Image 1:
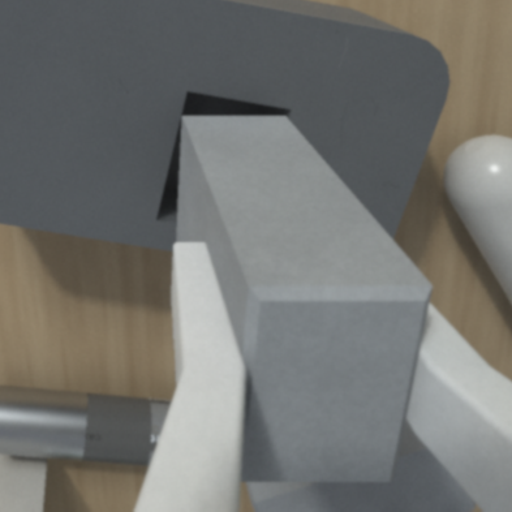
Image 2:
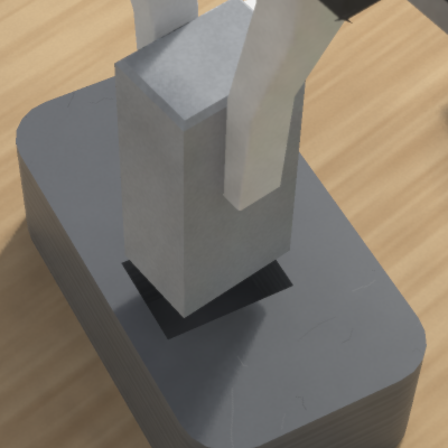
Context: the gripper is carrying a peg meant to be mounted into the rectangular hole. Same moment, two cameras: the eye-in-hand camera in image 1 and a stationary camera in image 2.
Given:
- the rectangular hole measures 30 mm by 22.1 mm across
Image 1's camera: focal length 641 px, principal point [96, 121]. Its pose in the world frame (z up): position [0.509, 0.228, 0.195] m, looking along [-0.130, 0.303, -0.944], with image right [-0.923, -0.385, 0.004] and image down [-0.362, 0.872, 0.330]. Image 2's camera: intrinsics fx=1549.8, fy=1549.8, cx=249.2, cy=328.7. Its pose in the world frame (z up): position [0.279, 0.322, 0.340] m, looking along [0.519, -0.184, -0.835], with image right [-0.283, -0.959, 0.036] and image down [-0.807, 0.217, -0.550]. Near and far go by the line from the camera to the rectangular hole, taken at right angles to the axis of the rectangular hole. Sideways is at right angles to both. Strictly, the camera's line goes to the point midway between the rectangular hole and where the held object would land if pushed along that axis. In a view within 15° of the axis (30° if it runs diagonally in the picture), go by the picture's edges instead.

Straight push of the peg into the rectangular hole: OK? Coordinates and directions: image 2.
Not yet. Roll the peg 10 deg clockwise, as seen from its tail end. Then guide it straight in.
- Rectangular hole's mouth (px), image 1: [221, 166]
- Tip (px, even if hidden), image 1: [227, 179]
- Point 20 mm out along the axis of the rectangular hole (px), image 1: [242, 209]
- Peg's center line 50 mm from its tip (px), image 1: [302, 340]
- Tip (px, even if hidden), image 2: [207, 255]
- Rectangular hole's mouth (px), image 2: [207, 274]
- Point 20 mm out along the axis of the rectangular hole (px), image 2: [208, 217]
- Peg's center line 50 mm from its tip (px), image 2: [210, 94]
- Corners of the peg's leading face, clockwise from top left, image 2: [132, 258], [229, 199], [281, 252], [185, 314]
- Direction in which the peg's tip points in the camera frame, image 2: [-0.03, 0.55, 0.83]
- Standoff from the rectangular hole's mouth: 6.7 mm
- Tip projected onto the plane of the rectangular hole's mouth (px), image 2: [207, 274]
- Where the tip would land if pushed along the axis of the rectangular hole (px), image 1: [221, 166]
